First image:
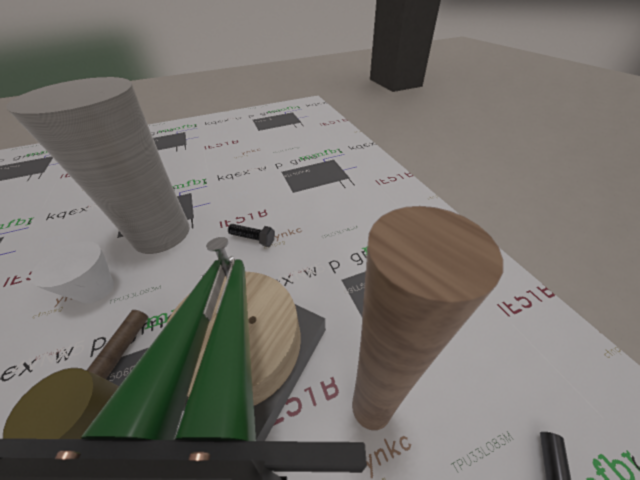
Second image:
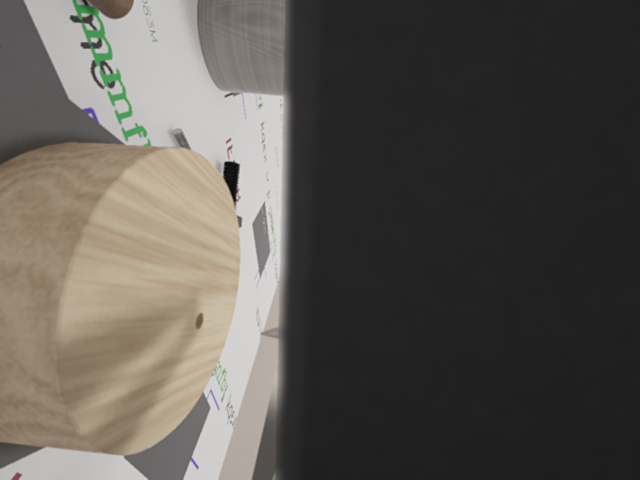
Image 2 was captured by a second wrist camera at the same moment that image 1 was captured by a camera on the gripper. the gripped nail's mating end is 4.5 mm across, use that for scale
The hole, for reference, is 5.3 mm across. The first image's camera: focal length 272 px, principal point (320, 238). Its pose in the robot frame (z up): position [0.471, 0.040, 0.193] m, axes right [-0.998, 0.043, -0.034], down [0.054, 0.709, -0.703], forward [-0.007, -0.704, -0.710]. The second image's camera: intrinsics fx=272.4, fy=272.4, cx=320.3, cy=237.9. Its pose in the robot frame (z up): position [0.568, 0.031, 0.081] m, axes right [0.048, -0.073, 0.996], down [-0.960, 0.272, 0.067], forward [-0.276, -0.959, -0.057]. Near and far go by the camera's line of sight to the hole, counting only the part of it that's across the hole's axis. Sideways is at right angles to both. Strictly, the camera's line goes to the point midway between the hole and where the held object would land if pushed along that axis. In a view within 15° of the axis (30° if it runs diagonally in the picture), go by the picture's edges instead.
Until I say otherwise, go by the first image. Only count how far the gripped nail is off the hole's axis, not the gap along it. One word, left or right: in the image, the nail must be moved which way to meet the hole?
right

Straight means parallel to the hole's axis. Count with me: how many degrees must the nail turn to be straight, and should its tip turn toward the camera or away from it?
9.8 degrees, away from the camera.

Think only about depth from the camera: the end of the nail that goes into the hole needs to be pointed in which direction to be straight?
Away from the camera

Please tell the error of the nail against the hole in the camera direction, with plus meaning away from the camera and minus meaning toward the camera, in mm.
-3 mm
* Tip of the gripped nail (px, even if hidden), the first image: (243, 307)
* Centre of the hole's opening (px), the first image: (252, 319)
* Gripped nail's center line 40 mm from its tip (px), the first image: (220, 251)
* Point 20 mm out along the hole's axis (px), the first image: (245, 302)
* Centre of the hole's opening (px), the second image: (199, 320)
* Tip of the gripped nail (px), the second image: (260, 333)
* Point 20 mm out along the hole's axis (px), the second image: (259, 326)
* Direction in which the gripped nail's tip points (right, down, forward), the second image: [-1.00, 0.03, -0.08]
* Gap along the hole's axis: 21 mm
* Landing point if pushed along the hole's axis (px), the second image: (193, 327)
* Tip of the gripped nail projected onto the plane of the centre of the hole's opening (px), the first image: (251, 325)
